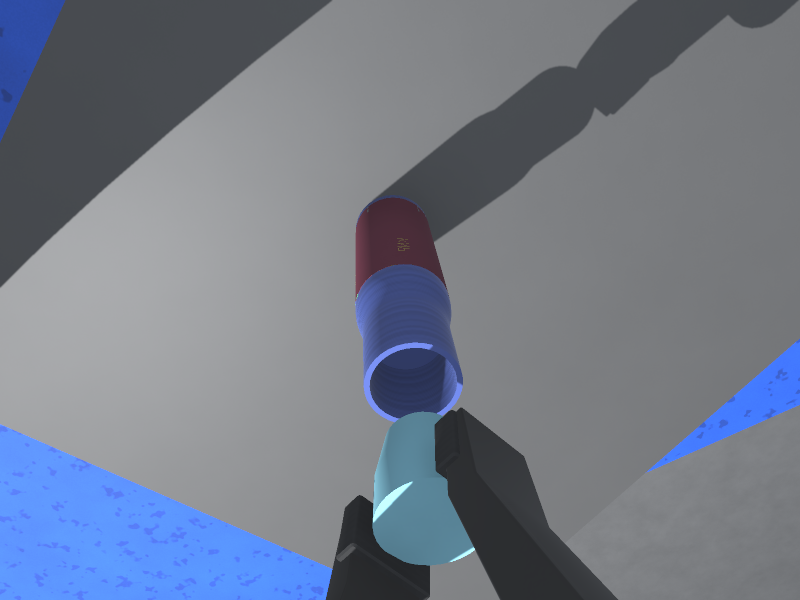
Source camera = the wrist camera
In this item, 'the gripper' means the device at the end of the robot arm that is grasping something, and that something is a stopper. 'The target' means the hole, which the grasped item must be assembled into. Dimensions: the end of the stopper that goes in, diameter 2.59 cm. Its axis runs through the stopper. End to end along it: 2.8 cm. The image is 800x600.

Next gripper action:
It's lined up and straight, so guide it straight in.
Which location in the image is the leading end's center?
(421, 441)
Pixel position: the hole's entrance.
(413, 385)
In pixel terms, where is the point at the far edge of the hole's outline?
(418, 419)
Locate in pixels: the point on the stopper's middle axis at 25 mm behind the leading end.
(431, 513)
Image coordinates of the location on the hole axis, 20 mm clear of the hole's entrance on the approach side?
(419, 428)
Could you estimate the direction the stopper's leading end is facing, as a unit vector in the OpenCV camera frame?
[-0.07, -0.46, 0.89]
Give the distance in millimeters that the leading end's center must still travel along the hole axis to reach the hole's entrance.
25 mm
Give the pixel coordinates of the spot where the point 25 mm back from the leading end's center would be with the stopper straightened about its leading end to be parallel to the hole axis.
(431, 513)
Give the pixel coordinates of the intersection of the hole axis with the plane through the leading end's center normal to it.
(421, 441)
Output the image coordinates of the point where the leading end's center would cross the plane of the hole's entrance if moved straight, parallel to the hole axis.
(413, 385)
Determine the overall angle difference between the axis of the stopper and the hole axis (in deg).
0.4°
